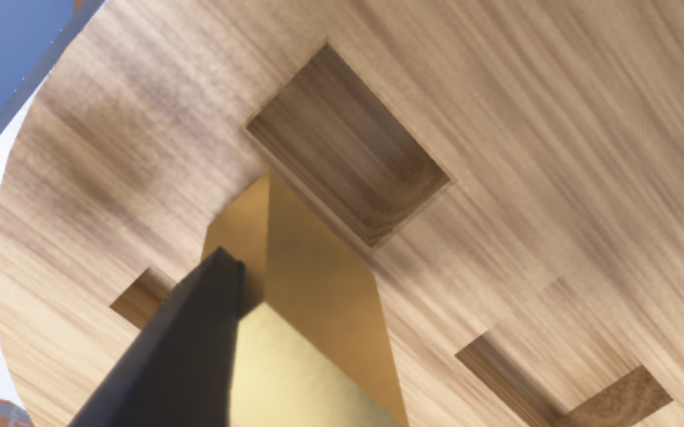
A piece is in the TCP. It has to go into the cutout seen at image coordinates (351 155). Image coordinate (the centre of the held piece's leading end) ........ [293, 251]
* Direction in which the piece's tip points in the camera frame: [-0.04, -0.56, 0.83]
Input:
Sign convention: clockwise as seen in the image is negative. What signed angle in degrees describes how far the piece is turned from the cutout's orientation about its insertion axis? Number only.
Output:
-2
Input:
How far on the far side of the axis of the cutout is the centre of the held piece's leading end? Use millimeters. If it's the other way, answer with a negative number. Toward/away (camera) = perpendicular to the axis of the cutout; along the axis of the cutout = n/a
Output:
20
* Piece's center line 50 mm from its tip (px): [297, 387]
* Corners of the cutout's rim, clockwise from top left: [327, 42], [452, 180], [370, 250], [244, 129]
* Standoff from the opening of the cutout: 2 mm
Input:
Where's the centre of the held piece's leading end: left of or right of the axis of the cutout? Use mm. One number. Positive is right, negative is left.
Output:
-15
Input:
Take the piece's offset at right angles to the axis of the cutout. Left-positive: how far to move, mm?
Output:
-15 mm
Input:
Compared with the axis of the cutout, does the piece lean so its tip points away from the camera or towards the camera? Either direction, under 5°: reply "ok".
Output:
ok
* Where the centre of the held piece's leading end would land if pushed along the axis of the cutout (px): [293, 247]
